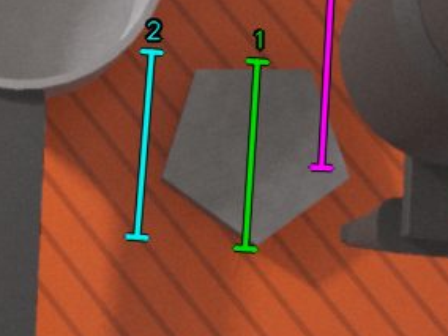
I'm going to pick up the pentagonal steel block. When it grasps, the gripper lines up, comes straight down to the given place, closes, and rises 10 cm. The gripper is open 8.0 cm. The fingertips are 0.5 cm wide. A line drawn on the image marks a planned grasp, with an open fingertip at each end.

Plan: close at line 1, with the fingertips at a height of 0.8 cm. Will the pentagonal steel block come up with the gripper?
Yes
